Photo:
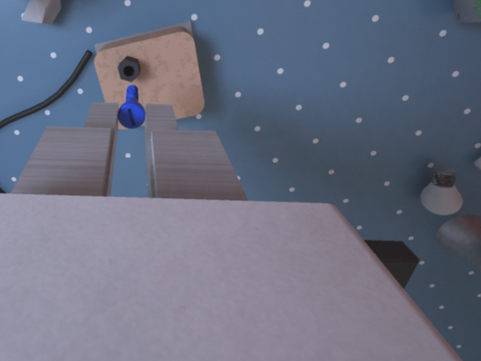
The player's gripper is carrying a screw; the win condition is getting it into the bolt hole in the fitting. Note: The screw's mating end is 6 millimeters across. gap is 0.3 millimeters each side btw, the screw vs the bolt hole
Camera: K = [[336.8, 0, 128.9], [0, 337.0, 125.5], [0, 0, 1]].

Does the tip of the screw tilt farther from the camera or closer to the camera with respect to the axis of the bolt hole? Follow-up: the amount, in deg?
1° closer
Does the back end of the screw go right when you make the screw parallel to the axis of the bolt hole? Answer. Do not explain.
No
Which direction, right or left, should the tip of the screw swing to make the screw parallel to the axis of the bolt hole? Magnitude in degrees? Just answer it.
3° right
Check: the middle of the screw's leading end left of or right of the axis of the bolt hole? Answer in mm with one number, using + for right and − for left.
4.1
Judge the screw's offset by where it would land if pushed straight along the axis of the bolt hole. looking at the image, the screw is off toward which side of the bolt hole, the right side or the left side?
the right side
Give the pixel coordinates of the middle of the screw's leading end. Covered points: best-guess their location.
[132, 90]
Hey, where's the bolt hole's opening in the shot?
[128, 71]
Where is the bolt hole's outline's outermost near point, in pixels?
[129, 65]
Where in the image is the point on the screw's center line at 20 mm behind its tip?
[131, 105]
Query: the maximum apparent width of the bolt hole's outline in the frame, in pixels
11
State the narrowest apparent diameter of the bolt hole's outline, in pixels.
11
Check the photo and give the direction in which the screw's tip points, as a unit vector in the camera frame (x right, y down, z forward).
[0.02, -0.43, 0.90]
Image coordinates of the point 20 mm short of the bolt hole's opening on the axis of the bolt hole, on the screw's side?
[126, 81]
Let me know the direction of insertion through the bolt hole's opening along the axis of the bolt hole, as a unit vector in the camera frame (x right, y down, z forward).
[0.07, -0.41, 0.91]
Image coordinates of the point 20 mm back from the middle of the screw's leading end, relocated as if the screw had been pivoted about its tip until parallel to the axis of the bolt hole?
[129, 104]
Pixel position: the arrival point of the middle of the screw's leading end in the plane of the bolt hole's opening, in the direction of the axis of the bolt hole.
[135, 71]
